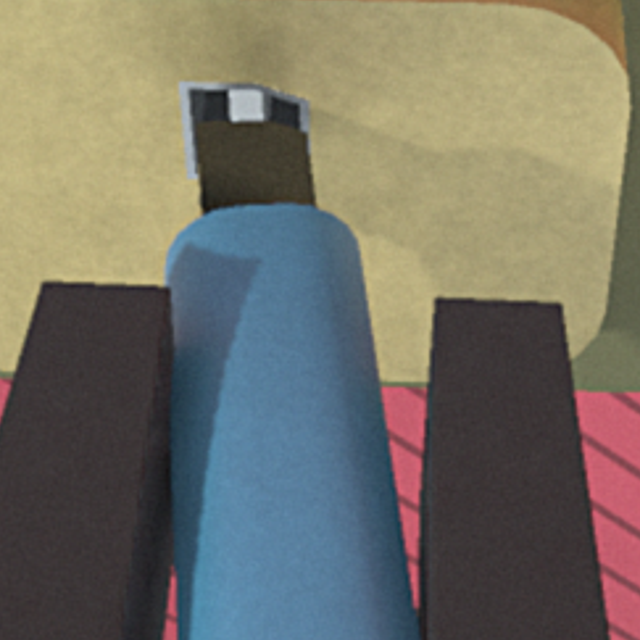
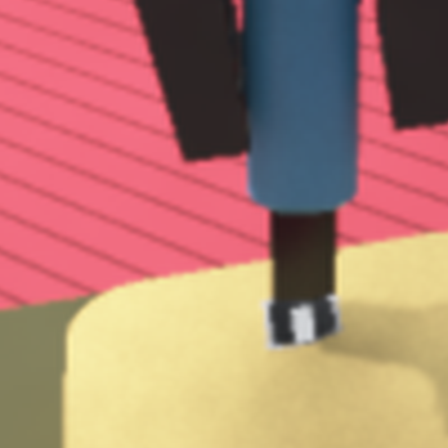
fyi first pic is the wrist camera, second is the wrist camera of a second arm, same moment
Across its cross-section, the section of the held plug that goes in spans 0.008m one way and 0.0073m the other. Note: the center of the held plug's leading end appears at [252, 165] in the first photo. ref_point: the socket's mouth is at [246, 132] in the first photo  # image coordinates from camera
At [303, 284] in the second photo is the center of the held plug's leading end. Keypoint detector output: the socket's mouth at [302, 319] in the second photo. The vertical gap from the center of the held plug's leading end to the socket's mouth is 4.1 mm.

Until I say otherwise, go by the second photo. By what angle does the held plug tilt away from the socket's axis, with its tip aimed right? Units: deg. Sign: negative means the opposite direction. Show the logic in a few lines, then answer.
Tip at [303, 284]
30 mm back along its center line: [300, 18]
If it were straight, that would be at [262, 39]
The difference has a component of 42.0 px right
At about 9.95 px/mm, that's 42.0 / 9.95 = 4.2 mm
Its back end leans asin(4.2 / 30) = 8° that way, so its tip points left
Answer: -8

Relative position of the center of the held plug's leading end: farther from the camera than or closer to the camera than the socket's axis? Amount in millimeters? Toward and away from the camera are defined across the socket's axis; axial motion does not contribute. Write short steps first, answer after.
The second photo: tip at [303, 284], socket at [302, 319]
The first photo: tip at [252, 165], socket at [246, 132]
Let g be the gap along the axis, d the offset away from the second photo's camera, and s the offset to the right in the second photo
s ≈ 0.8 mm
In the second photo it looks 3.8 mm out along the axis: 0.79 g + 0.61 d = 3.8
In the first photo it looks 2.1 mm out along the axis: 0.71 g - 0.7 d - 0.1 s = 2.1
Solving: g = 4.0 mm, d = 1.0 mm
Answer: Farther, 1.0 mm

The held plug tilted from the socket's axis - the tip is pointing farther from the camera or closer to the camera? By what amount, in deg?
Closer, 7°
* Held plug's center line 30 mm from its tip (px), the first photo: [283, 504]
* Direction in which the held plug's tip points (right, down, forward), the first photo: [-0.12, -0.57, 0.81]
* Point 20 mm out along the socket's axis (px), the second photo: [276, 168]
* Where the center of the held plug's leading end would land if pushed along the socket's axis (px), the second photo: [308, 313]
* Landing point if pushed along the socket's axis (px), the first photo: [256, 122]

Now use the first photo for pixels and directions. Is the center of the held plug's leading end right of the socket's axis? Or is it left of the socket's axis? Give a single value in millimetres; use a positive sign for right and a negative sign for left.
0.6
